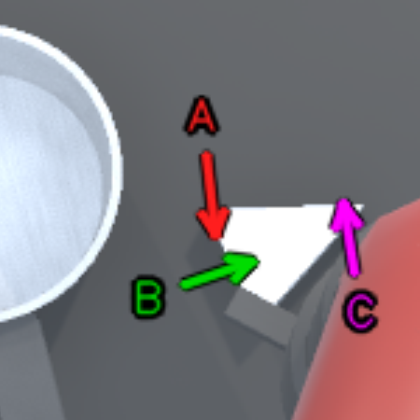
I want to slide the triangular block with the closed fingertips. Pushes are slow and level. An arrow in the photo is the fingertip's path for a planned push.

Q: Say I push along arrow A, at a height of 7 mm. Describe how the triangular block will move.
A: It slides, and turns counterclockwise by about 20° (seen from above).
